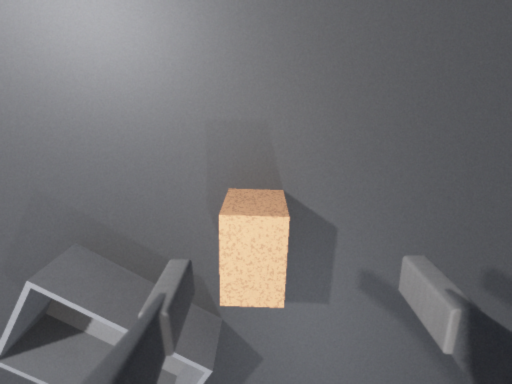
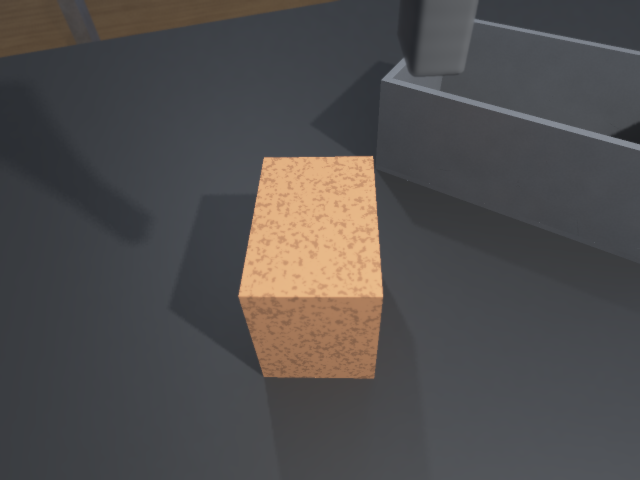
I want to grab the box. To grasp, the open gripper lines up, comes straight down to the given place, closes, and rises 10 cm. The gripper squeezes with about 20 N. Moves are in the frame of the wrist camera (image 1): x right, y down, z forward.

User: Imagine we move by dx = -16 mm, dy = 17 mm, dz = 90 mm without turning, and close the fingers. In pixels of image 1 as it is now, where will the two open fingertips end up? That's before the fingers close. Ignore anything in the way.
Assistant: (197, 262) and (305, 260)

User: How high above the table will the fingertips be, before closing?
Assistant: 50 mm

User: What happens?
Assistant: It's held firmly, and lifts cleanly.

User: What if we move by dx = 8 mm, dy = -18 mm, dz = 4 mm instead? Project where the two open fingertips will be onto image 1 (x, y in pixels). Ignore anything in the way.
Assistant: (219, 223) and (418, 219)
